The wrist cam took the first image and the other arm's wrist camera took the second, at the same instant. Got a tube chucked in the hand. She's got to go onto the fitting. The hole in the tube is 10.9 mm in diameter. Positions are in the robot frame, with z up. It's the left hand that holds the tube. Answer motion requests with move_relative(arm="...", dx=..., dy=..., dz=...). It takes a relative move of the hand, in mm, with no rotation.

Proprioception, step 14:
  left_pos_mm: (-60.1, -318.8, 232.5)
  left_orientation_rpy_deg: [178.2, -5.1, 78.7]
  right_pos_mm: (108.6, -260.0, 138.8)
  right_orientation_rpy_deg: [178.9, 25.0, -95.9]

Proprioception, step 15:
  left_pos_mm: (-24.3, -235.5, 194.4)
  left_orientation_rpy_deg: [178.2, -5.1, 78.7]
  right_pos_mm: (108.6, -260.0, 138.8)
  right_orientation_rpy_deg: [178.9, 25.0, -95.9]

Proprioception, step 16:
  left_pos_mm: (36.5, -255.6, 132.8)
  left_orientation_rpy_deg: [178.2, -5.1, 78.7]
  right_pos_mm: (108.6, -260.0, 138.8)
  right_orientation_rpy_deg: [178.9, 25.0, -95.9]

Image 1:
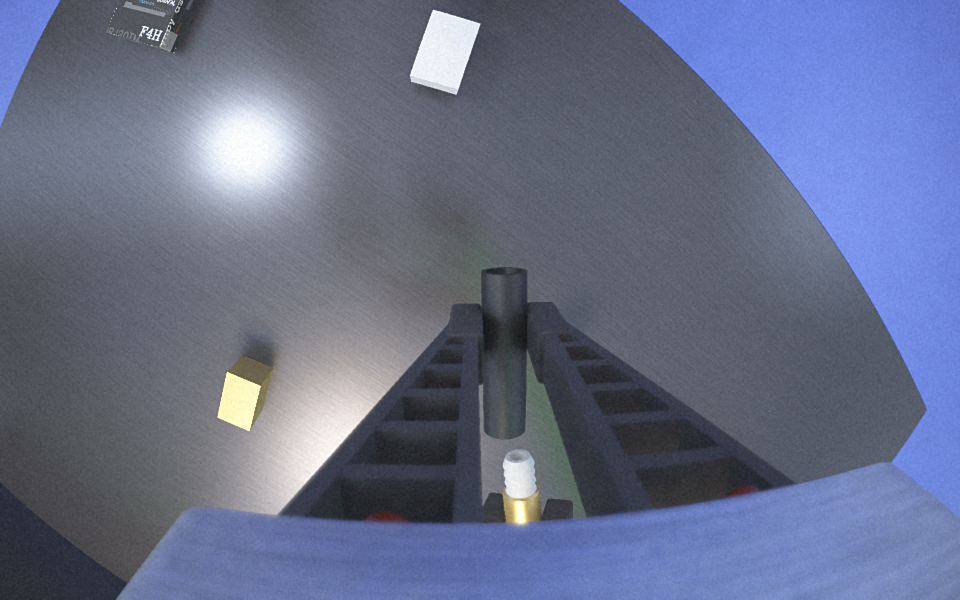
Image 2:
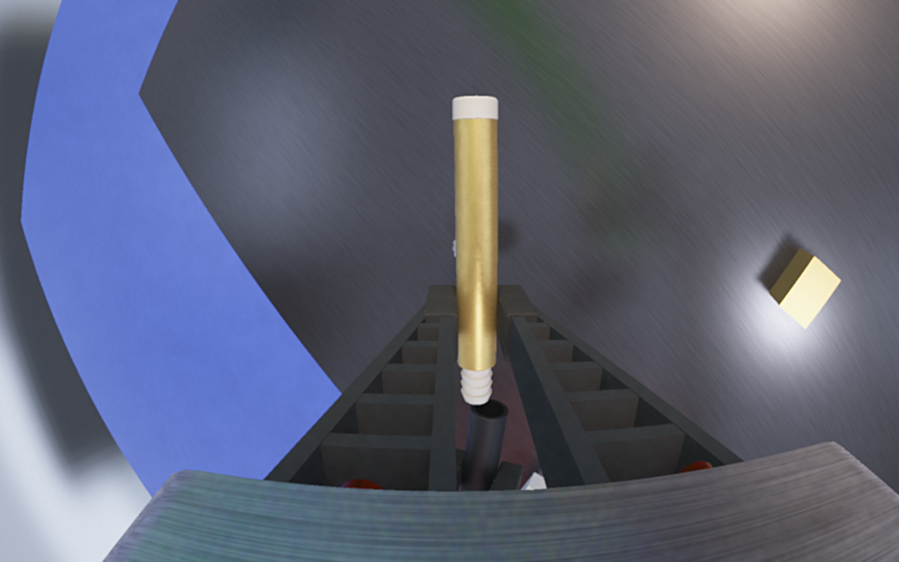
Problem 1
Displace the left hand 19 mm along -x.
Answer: move_relative(arm="left", dx=-19.0, dy=0.0, dz=0.0)
